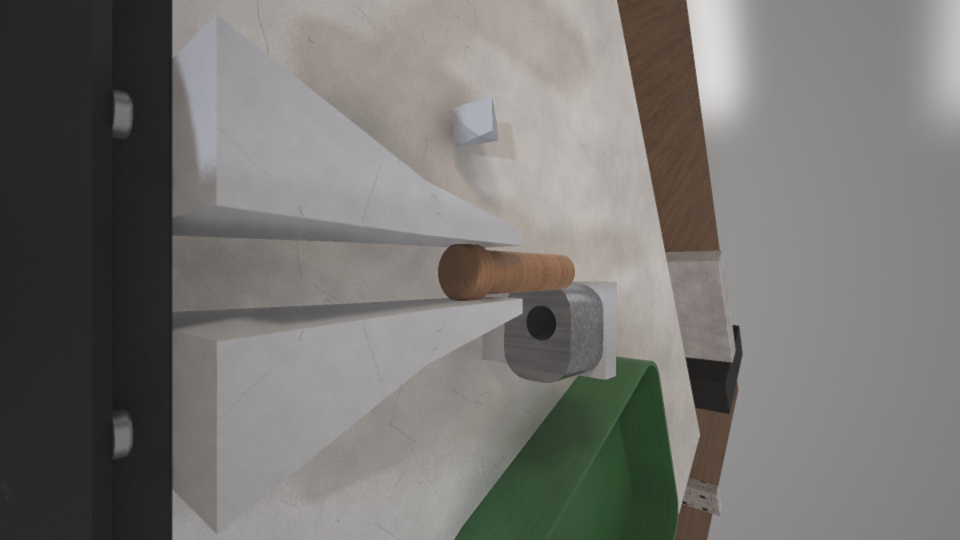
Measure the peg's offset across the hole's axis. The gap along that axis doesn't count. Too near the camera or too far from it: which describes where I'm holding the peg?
Too near the camera.
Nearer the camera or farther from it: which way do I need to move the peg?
Farther from it.
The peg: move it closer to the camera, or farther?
Farther
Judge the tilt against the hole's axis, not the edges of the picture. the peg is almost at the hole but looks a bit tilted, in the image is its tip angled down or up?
its tip is angled up.
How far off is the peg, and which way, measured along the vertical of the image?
16.4 mm toward the top
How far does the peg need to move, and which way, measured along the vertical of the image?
16.4 mm toward the bottom
